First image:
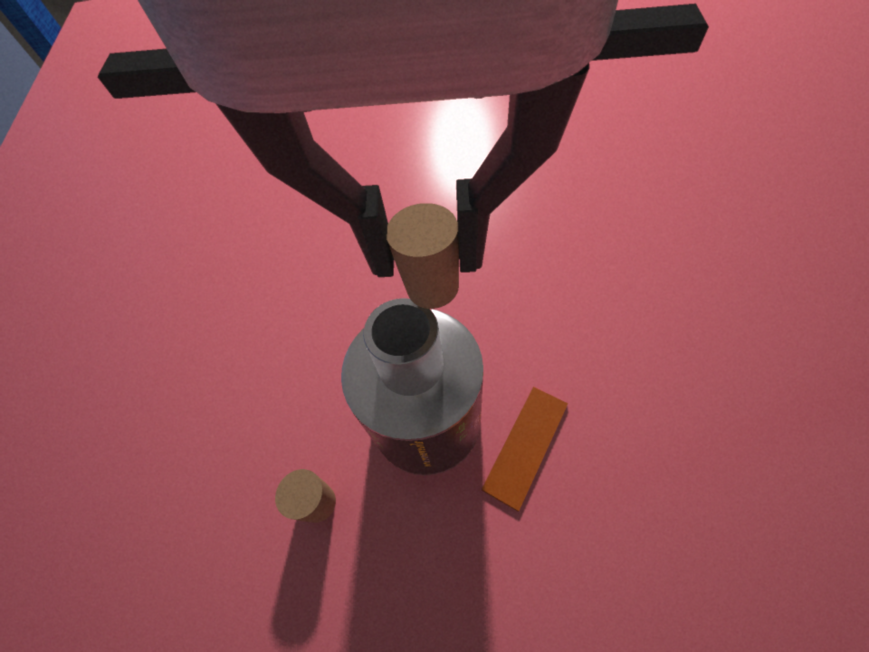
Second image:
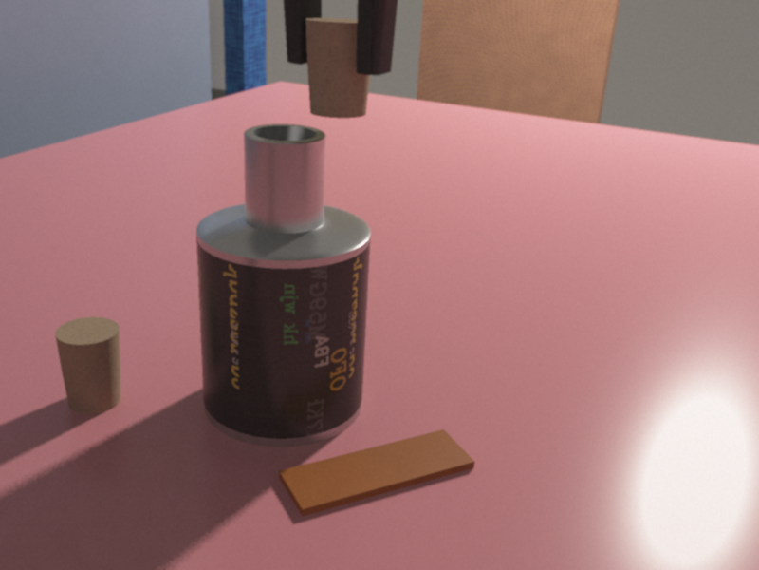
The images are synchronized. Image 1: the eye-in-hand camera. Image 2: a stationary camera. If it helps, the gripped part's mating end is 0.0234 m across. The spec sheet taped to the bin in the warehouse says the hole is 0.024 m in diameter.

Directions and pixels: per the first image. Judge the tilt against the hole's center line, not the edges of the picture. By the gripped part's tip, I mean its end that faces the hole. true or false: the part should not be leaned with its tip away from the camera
false

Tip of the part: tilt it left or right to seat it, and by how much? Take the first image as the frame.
Left by 2°

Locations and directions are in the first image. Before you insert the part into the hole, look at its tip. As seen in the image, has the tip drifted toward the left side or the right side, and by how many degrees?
The right side, 2 degrees

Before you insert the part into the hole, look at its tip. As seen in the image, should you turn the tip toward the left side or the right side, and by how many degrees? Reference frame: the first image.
The left side, 2 degrees

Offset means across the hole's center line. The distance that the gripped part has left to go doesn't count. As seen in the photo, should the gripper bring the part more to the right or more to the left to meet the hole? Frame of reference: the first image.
It should bring it more to the left.

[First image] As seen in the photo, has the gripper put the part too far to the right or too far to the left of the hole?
It has put it too far to the right.

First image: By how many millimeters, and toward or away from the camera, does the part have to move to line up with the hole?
12.1 mm toward the camera.

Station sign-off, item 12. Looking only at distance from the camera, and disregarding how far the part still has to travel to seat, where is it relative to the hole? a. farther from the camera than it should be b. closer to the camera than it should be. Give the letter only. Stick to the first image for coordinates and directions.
a
